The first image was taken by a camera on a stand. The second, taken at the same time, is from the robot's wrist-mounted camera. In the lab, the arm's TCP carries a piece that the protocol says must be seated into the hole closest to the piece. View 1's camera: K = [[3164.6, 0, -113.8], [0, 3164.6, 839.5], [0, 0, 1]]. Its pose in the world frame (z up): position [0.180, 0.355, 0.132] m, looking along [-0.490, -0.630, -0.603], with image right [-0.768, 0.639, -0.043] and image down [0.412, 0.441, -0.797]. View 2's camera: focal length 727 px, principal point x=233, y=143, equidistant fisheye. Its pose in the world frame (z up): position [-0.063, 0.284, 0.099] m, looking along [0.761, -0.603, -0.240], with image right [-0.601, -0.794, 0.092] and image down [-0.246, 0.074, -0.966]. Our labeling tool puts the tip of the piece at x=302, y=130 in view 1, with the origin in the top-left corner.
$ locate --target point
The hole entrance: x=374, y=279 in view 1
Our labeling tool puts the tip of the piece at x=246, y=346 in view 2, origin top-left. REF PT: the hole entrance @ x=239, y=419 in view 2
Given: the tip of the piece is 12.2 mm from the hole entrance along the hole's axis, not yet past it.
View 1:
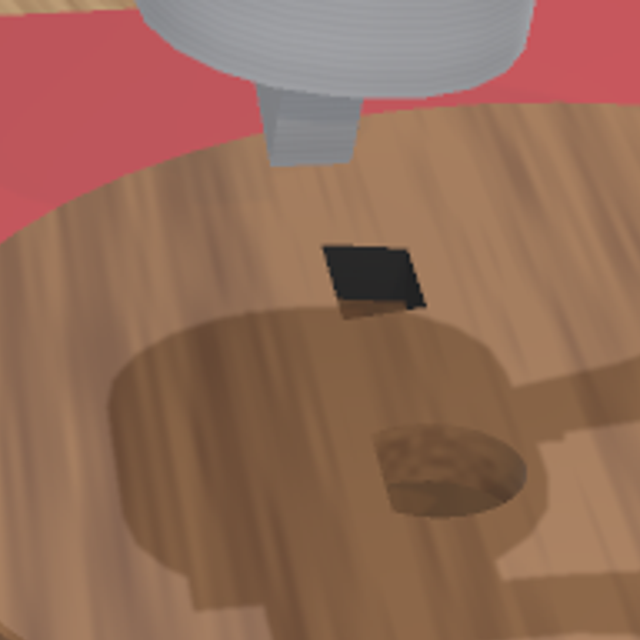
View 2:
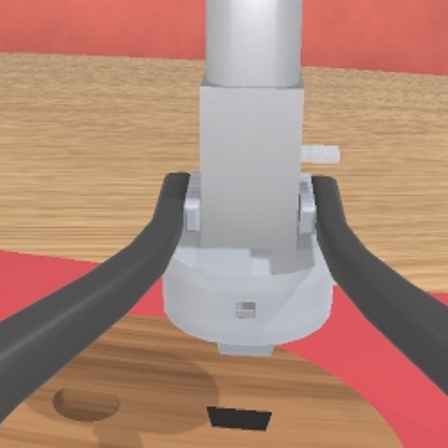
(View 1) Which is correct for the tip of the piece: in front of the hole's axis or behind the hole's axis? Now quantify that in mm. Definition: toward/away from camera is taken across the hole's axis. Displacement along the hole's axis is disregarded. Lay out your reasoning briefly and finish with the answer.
View 1: bottom at x=302, y=130, hole at x=374, y=279
View 2: bottom at x=246, y=346, hole at x=239, y=419
Let g be the gap along the axis, d the offset away from view 1's camera, and s the offset to the right in view 1
s ≈ -5.8 mm
In view 1 it looks 10.4 mm out along the axis: 0.89 g + 0.46 d + 0.01 s = 10.4
In view 2 it looks -0.3 mm across the axis (right is positive): 0.99 d - 0.1 s = -0.3
Solving: g = 12.2 mm, d = -0.9 mm
=> in front, 0.9 mm
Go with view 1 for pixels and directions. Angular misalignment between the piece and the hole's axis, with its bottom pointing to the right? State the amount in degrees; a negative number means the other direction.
-7
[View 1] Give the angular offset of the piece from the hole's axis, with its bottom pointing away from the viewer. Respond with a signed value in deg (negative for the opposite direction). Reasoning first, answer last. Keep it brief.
If it were straight, the piece would be seen about 65° from end-on
It's seen about 62° from end-on
Its top leans 65 - 62 = 3° toward the viewer, so its bottom points away from the viewer
=> 3
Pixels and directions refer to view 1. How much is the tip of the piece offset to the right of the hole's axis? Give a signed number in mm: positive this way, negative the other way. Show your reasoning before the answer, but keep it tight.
Bottom at x=302, y=130, hole at x=374, y=279
Gap along the axis ≈ 12.2 mm
Pushed straight in, it lands at x=296, y=283
Its miss has a component of 77.9 px to the left
Scale that way ≈ 13.53 px/mm
Offset = 77.9 / 13.53 = 5.8 mm
=> -5.8
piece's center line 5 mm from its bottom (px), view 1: x=313, y=67
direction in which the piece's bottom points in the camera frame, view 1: [-0.08, 0.75, 0.66]
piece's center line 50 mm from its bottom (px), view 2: x=253, y=75
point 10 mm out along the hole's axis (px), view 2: x=244, y=373
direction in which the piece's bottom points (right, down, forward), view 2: [-0.01, 0.94, 0.35]
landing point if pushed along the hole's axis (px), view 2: x=239, y=401
